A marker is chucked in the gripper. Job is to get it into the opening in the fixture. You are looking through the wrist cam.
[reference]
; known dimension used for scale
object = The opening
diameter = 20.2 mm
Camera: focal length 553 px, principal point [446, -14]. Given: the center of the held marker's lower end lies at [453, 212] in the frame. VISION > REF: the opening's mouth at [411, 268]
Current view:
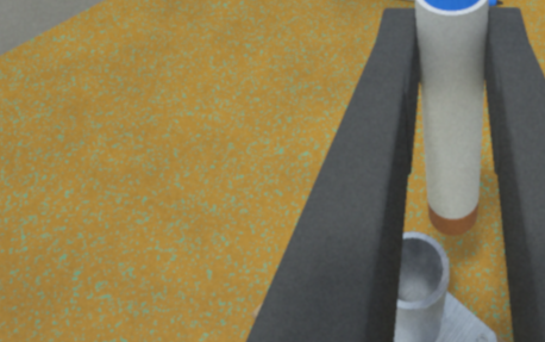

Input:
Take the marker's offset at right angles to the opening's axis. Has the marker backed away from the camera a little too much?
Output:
Yes
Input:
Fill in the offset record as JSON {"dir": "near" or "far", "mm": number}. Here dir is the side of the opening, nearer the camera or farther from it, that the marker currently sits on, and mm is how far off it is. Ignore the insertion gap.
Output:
{"dir": "far", "mm": 10.4}
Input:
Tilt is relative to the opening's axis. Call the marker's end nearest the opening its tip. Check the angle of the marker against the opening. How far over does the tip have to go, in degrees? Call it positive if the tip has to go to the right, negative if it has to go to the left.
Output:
-5°
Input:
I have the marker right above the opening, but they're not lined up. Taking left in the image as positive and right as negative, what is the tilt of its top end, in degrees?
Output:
5°
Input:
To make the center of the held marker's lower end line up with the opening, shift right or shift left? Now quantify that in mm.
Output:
left, 11.0 mm
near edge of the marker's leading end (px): [451, 233]
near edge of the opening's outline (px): [407, 302]
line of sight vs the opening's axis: 23°
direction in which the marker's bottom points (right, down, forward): [0.01, 0.77, 0.64]
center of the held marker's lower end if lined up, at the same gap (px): [413, 241]
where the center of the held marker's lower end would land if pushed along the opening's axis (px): [448, 240]
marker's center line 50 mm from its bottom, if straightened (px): [468, 113]
